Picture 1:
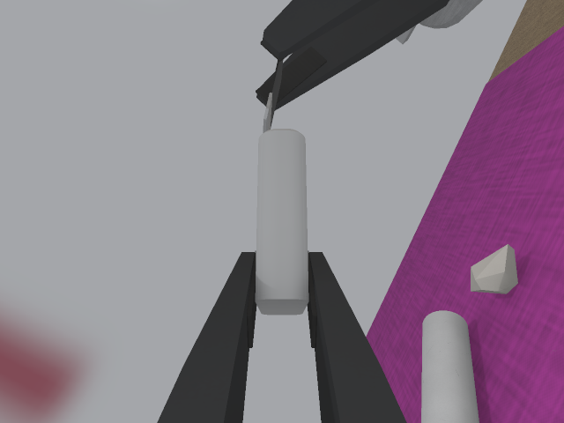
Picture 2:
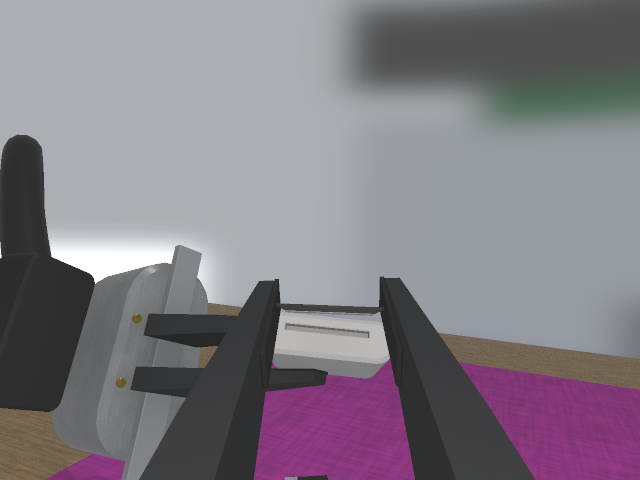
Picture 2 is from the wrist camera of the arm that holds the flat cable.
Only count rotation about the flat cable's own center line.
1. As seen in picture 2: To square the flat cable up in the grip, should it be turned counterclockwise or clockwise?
counterclockwise

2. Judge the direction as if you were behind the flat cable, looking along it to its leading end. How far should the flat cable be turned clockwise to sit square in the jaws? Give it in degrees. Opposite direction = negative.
-3.5

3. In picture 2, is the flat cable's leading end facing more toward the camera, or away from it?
away

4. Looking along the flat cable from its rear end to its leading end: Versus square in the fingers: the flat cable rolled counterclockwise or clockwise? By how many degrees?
clockwise, 3.5°
